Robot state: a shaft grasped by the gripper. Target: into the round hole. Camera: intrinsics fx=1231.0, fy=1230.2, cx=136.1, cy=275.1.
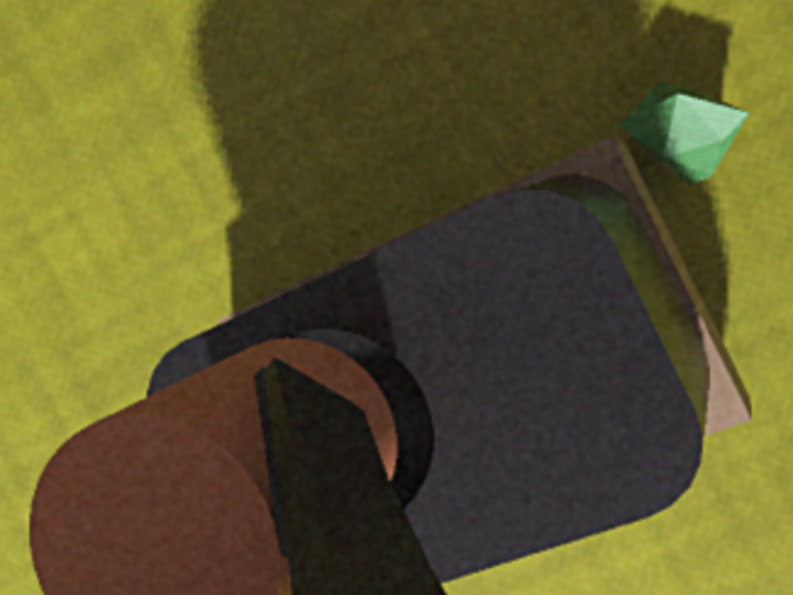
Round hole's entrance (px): [330, 431]
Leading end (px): [296, 438]
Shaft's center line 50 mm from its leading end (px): [159, 541]
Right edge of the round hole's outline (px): [434, 443]
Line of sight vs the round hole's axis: 22.0°
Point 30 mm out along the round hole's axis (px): [263, 483]
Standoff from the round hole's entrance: 11.6 mm
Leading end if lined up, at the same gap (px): [307, 449]
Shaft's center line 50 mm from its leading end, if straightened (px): [150, 545]
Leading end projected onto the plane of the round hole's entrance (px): [320, 420]
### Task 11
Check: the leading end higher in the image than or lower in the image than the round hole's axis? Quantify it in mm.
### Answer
Higher, 1.5 mm
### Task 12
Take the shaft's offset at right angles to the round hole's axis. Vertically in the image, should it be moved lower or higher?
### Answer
Lower
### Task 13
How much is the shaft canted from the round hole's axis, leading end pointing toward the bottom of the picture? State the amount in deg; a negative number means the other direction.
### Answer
0.7
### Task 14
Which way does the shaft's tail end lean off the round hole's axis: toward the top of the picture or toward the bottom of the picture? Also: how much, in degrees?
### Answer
Up, 0.7°
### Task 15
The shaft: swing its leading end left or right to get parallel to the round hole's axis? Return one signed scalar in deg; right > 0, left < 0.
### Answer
1.4
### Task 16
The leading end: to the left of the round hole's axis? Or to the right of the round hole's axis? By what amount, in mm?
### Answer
Left, 1.8 mm
